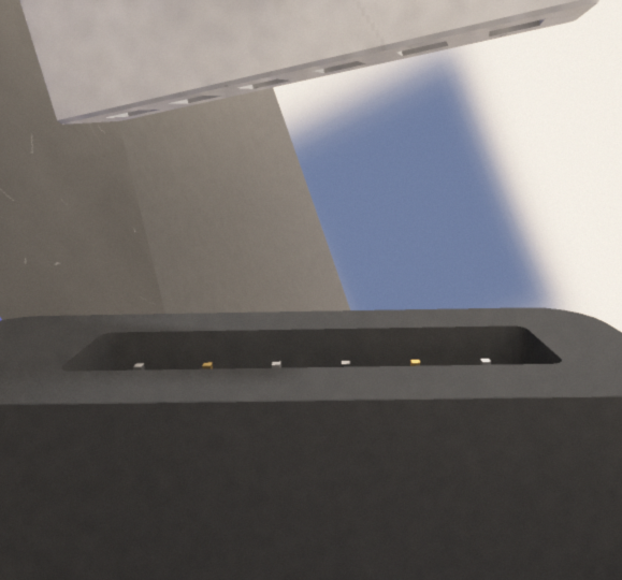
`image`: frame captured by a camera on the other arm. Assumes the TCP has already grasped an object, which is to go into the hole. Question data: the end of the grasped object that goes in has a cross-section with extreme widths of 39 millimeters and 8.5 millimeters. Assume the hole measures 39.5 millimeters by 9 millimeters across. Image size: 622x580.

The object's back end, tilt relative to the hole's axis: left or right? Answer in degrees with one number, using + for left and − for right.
9
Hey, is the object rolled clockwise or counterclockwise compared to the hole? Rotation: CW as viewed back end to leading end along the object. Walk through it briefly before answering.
Across its leading end, its midline runs from (89, 123) to (591, 11)
Matched to the hole, that would run from (52, 124) to (566, 24)
So it's rolled about 15° clockwise
So: clockwise
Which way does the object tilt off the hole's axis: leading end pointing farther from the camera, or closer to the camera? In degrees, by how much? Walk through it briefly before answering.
If it were straight, the object would be seen about 97° from end-on
It's seen about 95° from end-on
Its back end leans 97 - 95 = 2° closer to the camera, so its leading end points farther from the camera
So: 2 deg farther
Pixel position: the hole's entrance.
(310, 346)
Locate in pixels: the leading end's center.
(301, 76)
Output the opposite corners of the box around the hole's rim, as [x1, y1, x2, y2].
[55, 325, 566, 371]
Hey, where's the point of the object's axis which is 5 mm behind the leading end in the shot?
(288, 2)
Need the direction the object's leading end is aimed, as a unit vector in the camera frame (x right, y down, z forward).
[0.18, 0.94, 0.29]
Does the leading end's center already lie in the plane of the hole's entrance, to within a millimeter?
no
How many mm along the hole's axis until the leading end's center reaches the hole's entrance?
21.6 mm
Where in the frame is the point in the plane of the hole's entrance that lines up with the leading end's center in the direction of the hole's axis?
(309, 347)
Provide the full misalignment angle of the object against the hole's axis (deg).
9
